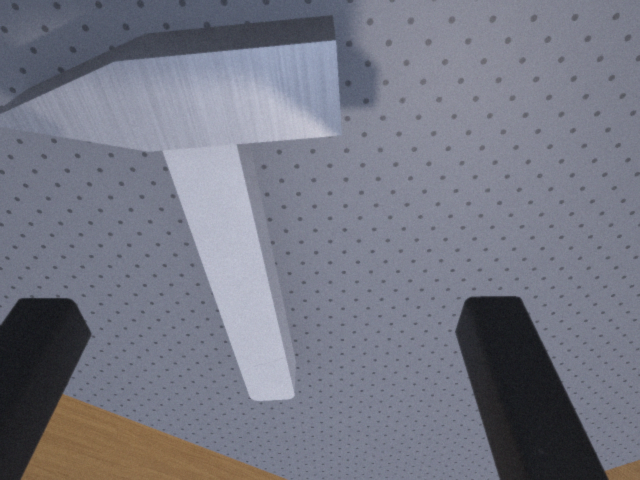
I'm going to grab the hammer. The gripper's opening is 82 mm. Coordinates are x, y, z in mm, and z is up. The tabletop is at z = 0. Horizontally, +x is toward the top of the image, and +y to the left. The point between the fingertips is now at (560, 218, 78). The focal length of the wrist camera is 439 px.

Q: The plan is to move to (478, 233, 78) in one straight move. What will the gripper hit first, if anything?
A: Nothing

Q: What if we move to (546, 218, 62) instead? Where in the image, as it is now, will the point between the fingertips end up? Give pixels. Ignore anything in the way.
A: (280, 305)

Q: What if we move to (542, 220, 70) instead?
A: (273, 336)

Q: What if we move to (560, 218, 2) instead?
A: (289, 149)

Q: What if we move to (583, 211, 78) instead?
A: (300, 233)

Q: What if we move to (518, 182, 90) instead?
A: (418, 458)

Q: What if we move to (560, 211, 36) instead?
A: (310, 205)

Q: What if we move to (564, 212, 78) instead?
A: (300, 304)

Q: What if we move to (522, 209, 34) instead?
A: (317, 288)
